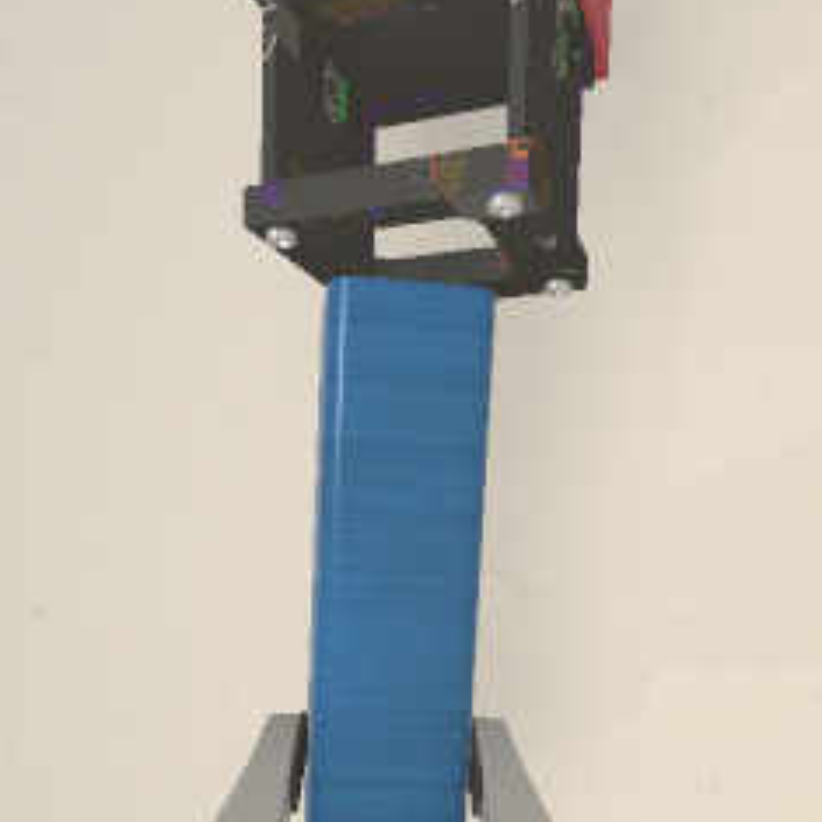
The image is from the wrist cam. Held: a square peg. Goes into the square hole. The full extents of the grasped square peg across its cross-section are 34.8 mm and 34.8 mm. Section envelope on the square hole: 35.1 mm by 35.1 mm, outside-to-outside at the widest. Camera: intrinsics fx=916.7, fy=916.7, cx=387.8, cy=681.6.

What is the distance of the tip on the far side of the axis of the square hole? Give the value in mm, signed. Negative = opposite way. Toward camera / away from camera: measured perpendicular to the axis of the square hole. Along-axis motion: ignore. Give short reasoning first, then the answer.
Tip at (404, 306), square hole at (420, 259)
Gap along the axis ≈ 8.9 mm
Pushed straight in, it lands at (405, 263)
Its miss has a component of 4.8 px farther from the camera
Scale that way ≈ 1.73 px/mm
Offset = 4.8 / 1.73 = 2.8 mm
Answer: 2.8

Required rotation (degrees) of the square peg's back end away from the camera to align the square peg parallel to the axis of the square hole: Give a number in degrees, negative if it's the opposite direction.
-2

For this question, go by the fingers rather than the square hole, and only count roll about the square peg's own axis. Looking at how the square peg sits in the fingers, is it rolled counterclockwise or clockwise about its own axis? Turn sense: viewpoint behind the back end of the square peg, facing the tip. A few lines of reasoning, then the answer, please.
Across its tip, its midline runs from (324, 299) to (482, 312)
Square in the fingers, that would run from (324, 302) to (484, 309)
So it's rolled about 7° clockwise
Answer: clockwise

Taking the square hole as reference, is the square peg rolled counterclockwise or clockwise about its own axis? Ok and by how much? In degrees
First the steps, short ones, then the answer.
Across its tip, its midline runs from (324, 299) to (482, 312)
Matched to the square hole, that would run from (332, 311) to (481, 300)
So it's rolled about 30° clockwise
Answer: 30 degrees clockwise

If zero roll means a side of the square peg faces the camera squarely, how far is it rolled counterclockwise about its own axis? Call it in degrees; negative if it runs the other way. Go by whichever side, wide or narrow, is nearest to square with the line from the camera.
-8

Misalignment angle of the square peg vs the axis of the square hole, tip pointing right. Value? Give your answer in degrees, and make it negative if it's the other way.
1

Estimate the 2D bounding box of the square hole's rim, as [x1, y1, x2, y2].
[309, 215, 521, 294]

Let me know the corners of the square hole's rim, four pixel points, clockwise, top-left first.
(309, 239), (475, 215), (521, 277), (377, 294)

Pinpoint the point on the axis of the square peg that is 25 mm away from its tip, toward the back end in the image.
(399, 424)

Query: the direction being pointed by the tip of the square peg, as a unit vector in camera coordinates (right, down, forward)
[0.05, -0.99, -0.12]

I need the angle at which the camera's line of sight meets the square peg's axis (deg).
75

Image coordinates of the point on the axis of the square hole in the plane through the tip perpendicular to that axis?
(419, 302)
